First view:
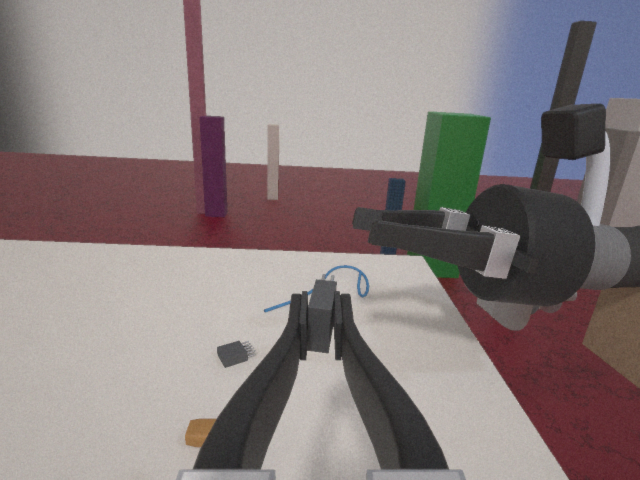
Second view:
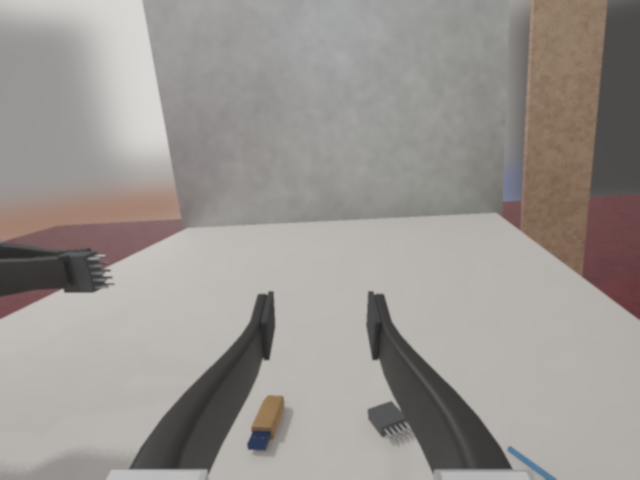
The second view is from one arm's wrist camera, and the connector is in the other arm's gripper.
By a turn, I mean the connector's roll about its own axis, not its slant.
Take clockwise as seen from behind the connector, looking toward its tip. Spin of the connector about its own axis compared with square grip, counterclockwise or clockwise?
Clockwise
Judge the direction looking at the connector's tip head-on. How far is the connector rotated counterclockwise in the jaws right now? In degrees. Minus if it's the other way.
2.8
